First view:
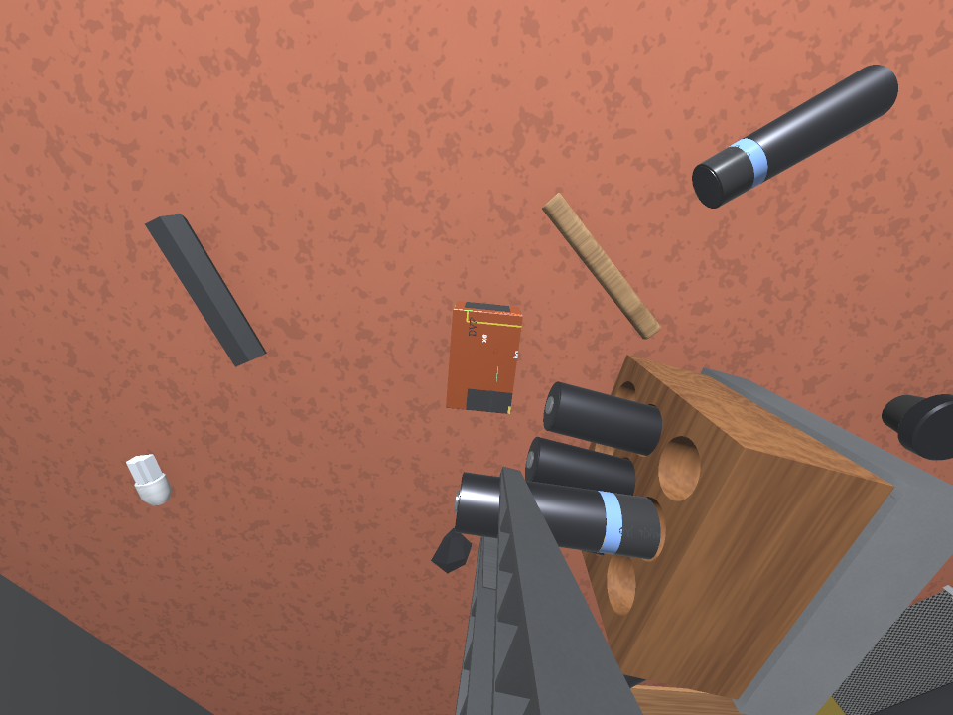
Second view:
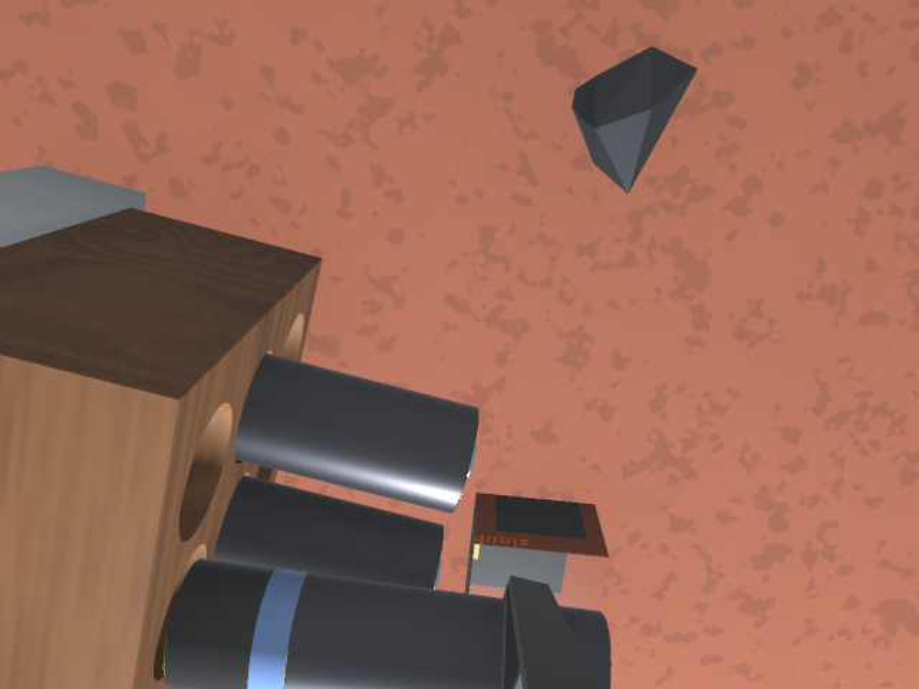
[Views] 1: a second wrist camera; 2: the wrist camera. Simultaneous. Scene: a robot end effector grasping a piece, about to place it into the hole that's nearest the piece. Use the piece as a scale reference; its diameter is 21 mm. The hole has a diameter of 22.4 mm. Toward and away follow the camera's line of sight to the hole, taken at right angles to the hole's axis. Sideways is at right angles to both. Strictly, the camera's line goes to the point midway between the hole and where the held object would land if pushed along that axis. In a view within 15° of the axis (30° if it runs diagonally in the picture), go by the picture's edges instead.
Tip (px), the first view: (646, 527)
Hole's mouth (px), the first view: (647, 528)
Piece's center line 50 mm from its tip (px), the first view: (512, 508)
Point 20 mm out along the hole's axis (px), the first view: (596, 515)
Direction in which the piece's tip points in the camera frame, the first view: [0.99, 0.14, 0.01]
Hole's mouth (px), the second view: (181, 610)
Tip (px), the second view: (185, 622)
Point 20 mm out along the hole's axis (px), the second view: (297, 638)
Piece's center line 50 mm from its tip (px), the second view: (480, 660)
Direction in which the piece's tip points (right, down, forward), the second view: [-0.99, -0.14, -0.02]
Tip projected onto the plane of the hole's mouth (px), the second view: (178, 620)
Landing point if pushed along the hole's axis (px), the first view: (649, 528)
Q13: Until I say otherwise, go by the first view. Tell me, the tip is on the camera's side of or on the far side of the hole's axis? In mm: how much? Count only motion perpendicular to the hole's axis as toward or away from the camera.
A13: Camera's side, 1.6 mm
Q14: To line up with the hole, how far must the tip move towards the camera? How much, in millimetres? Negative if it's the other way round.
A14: -1.6
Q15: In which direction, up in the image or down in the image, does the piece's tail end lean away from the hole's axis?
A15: Down
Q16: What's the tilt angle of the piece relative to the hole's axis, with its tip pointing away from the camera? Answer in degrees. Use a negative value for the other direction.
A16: -4
